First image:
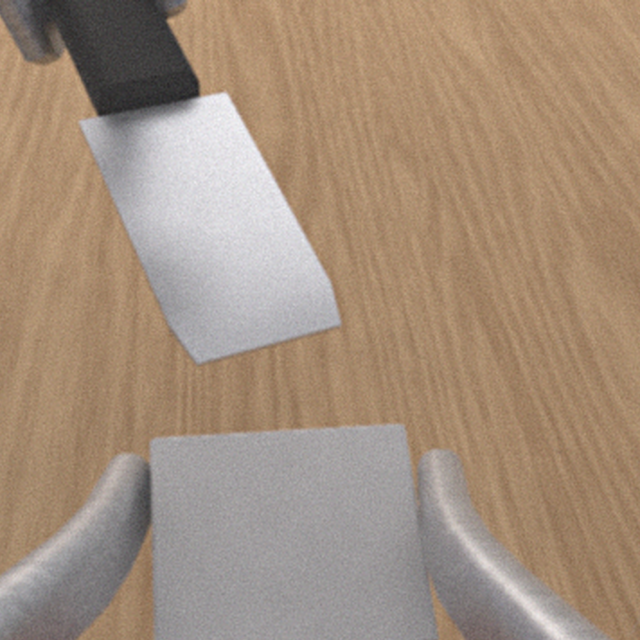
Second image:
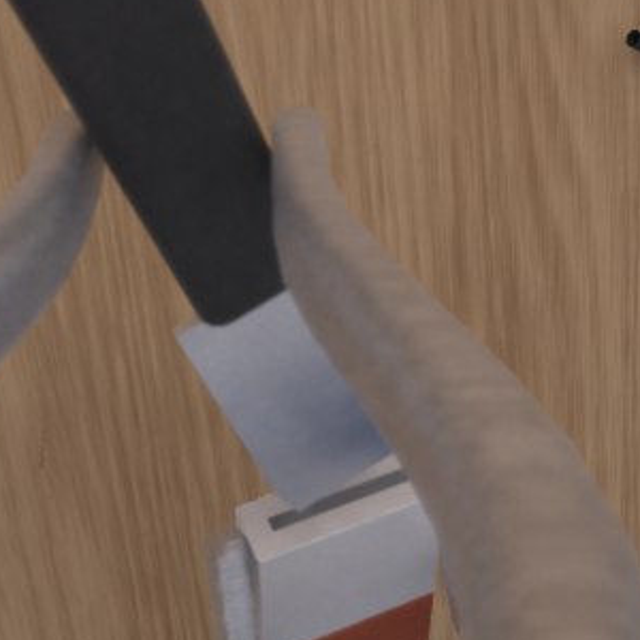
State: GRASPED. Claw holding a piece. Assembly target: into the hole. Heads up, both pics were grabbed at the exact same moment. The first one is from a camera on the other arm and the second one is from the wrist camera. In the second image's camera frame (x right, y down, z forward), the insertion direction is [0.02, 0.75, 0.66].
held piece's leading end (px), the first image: (270, 345)
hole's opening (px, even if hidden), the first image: (278, 451)
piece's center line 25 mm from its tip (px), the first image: (213, 230)
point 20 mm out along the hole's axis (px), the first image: (269, 343)
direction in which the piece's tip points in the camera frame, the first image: [0.41, 0.80, -0.45]
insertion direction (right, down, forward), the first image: [0.12, 0.86, -0.50]
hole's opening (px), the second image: (341, 498)
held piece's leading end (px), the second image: (357, 473)
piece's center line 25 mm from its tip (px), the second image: (316, 395)
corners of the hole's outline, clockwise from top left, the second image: (266, 518), (407, 466), (414, 478), (273, 531)
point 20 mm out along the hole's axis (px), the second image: (343, 429)
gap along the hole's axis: 15.3 mm
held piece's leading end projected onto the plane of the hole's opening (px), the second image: (355, 524)
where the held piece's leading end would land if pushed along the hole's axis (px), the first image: (278, 430)

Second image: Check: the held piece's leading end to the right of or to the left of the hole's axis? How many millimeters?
2.6 mm right

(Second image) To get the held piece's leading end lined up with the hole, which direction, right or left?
left

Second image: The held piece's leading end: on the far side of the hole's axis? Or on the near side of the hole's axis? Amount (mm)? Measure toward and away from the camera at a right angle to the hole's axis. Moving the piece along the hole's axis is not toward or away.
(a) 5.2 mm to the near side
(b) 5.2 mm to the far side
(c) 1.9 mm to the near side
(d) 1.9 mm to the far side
a

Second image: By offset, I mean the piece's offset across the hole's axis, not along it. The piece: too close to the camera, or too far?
Too close

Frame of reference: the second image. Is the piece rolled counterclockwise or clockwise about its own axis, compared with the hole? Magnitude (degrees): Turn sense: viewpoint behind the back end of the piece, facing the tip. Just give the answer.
3° counterclockwise

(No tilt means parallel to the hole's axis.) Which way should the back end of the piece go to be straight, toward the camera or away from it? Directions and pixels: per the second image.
Away from the camera, by 7°.

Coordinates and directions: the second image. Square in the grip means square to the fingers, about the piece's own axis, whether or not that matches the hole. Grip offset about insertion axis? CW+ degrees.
-26°
